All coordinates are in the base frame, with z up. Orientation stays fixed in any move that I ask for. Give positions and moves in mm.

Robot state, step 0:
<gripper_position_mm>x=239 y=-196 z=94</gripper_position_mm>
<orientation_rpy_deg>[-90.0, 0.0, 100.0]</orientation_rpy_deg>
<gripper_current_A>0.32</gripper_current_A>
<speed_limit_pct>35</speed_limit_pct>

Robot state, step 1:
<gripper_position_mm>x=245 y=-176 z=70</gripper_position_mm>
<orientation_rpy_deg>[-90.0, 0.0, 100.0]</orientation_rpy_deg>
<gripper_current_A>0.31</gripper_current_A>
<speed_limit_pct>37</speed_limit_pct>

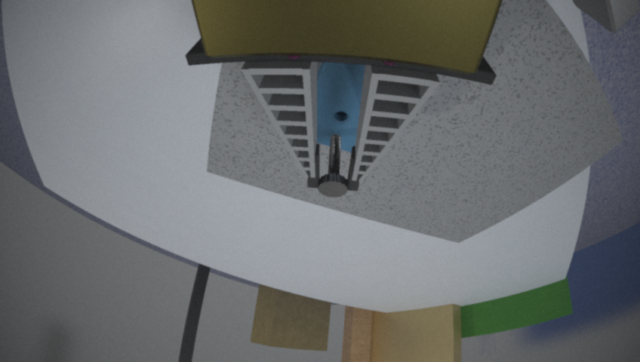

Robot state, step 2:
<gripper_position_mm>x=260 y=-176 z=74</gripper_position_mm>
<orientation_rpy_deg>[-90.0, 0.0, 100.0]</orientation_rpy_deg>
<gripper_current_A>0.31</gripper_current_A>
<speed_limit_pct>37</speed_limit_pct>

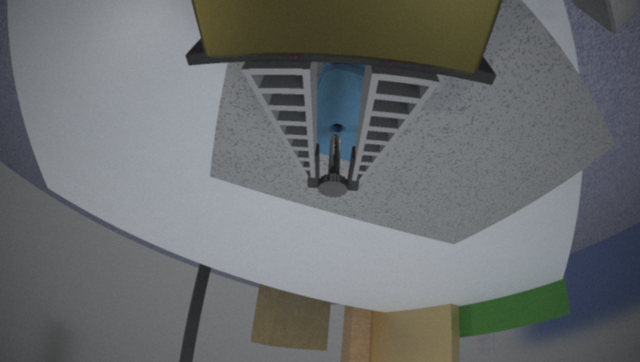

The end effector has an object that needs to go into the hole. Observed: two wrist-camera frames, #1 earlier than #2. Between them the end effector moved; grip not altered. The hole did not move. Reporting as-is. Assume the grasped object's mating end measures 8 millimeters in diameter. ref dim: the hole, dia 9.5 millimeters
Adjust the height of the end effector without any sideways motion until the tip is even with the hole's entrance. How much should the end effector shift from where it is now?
x=0 y=0 z=-8
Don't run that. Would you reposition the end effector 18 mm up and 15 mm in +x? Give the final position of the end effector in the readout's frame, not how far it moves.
x=275 y=-176 z=92
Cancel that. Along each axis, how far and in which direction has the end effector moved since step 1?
x=15 y=0 z=4
